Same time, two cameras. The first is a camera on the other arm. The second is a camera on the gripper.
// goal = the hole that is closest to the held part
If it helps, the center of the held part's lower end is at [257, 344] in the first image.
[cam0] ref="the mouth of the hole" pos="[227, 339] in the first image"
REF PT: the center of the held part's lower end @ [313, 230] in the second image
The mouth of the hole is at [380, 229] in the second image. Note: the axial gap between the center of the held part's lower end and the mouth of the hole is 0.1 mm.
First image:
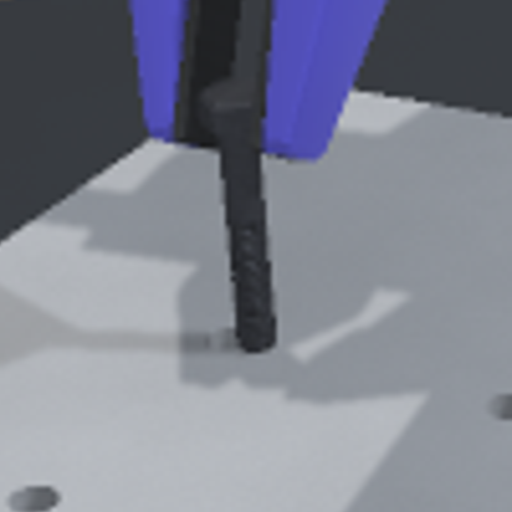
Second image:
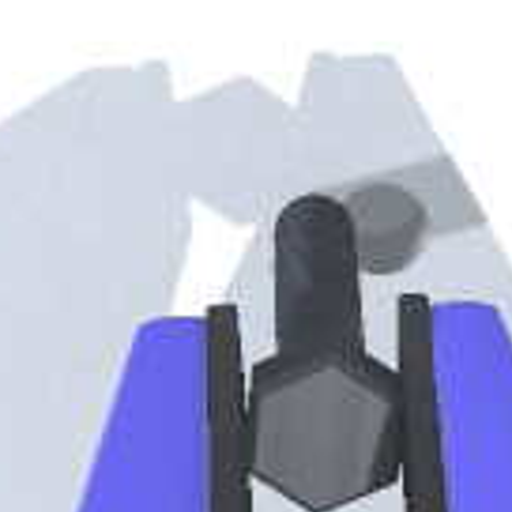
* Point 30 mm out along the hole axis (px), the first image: [204, 108]
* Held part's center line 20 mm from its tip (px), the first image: [243, 192]
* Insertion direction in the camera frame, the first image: [0.07, 0.80, 0.59]
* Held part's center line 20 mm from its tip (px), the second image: [320, 348]
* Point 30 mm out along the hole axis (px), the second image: [405, 417]
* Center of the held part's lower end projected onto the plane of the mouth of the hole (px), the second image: [313, 230]
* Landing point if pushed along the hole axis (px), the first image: [257, 345]
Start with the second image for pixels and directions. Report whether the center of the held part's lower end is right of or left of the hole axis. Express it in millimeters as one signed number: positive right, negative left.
-4.1
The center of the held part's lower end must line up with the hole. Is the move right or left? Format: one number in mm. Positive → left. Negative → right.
-4.1
